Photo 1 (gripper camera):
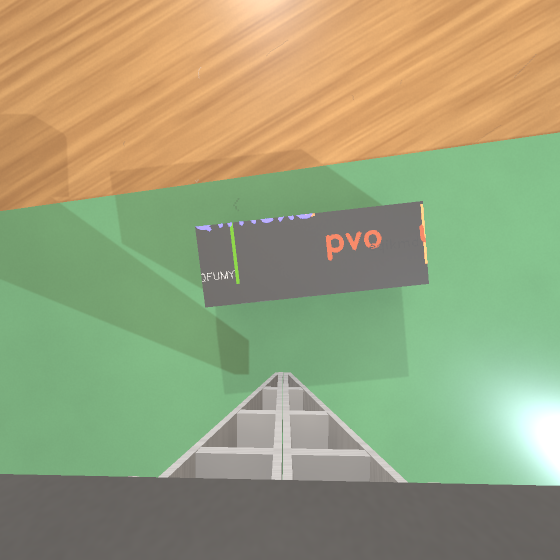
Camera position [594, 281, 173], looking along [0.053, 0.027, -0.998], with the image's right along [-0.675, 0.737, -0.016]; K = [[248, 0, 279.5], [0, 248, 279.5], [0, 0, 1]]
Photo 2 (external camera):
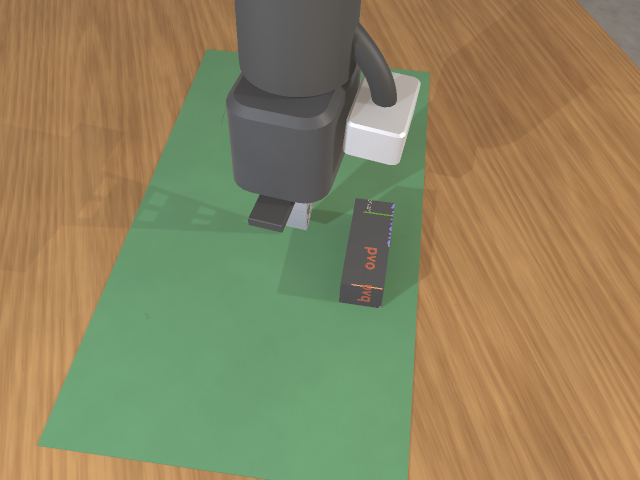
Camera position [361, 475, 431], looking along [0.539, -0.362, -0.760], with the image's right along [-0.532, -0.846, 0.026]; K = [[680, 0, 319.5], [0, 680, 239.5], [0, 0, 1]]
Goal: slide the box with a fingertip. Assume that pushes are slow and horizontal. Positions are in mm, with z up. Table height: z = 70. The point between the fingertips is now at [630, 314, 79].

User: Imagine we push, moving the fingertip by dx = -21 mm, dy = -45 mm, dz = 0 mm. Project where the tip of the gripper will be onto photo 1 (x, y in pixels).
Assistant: [233, 271]

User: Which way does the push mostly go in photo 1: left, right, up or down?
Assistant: up

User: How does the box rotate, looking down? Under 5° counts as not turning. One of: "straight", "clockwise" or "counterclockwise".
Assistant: clockwise

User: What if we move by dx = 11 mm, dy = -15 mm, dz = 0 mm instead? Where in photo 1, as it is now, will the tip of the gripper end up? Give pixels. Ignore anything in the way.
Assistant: [234, 384]

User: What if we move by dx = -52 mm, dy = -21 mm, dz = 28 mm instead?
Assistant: [356, 249]

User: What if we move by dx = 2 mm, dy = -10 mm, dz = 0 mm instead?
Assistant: [260, 378]

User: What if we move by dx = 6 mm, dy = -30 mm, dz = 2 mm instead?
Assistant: [213, 352]
